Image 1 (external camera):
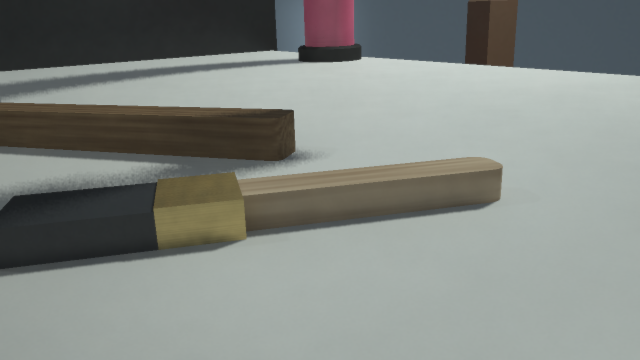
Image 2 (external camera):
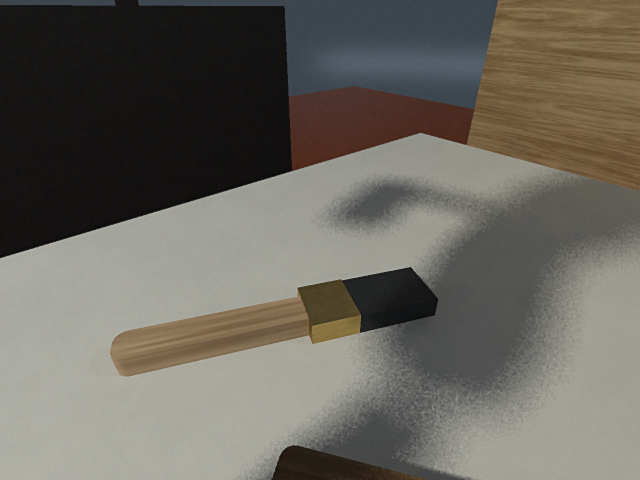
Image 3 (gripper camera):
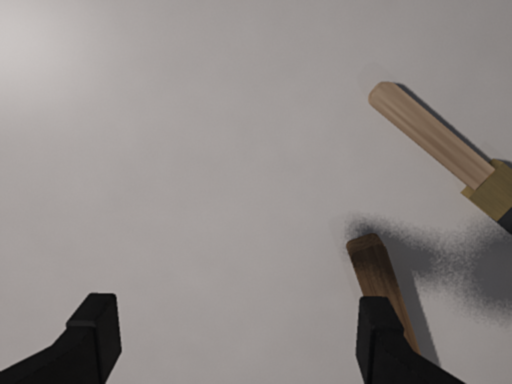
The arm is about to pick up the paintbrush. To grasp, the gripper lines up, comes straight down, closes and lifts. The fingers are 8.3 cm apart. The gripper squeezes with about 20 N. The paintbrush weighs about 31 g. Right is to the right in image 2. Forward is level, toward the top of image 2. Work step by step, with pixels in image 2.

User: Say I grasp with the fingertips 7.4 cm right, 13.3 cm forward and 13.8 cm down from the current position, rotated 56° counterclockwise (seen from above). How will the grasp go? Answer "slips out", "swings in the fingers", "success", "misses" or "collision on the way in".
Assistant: Open fingertips: (283, 258) and (336, 362)
Their height above the table: 1.6 cm
Way in: clear.
Between the pads: nothing. They close 0.3 cm short of it.
Answer: misses
